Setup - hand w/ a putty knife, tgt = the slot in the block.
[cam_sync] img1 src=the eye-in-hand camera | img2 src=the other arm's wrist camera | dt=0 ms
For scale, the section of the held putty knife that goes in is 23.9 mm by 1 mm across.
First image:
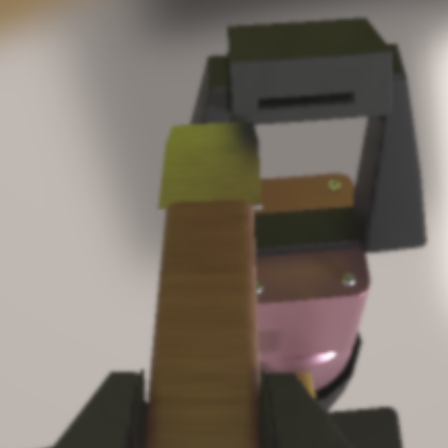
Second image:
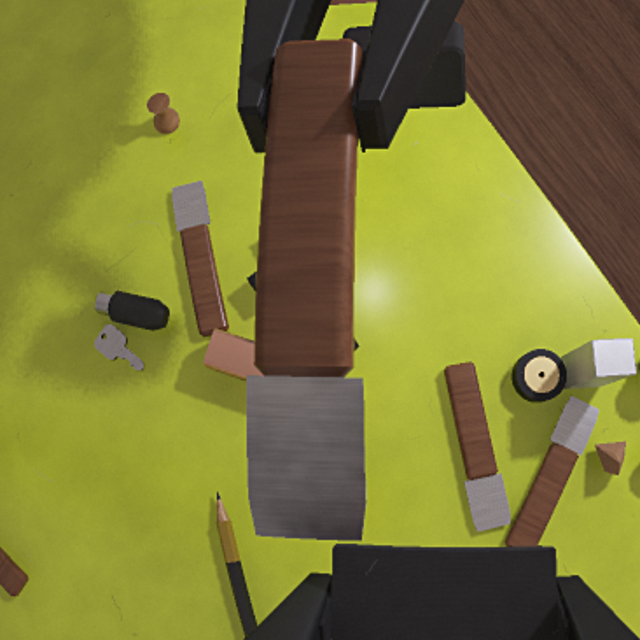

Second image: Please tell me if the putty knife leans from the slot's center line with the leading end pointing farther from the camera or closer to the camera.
farther

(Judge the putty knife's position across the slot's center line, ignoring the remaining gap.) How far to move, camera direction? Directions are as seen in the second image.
1.9 mm away from the camera.

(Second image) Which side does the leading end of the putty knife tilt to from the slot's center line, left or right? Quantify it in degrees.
right, 3°

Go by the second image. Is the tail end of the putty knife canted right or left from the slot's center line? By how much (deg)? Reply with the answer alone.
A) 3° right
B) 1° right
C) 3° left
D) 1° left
C

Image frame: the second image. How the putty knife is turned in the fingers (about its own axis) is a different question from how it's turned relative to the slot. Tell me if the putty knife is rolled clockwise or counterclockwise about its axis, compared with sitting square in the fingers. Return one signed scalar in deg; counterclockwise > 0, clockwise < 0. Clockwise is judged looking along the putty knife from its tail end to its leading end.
5

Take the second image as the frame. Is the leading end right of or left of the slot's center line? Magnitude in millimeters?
left, 25.4 mm

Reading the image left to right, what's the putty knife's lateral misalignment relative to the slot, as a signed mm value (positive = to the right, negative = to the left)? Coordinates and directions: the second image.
-25.4 mm

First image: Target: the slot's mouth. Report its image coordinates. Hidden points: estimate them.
(305, 100)

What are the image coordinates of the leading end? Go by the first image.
(212, 124)

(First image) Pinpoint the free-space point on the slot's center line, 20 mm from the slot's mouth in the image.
(315, 130)

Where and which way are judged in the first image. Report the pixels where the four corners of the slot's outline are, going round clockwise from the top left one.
(258, 99), (352, 93), (352, 101), (258, 108)

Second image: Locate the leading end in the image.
(308, 538)

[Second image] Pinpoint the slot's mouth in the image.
(435, 547)

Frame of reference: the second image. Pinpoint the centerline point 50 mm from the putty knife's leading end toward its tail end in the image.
(305, 291)

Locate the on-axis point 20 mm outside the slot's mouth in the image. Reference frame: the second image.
(435, 453)

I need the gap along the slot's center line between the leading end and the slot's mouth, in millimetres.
0.6 mm

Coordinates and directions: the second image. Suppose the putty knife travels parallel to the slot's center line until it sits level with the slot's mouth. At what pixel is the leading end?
(308, 541)

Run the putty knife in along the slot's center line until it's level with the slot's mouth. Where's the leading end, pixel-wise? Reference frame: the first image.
(212, 123)

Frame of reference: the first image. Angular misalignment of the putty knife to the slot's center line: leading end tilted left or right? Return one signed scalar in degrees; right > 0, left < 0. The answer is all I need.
3

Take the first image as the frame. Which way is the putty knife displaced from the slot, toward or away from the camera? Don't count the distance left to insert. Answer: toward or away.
away

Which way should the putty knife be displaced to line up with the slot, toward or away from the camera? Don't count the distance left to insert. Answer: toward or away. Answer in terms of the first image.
toward
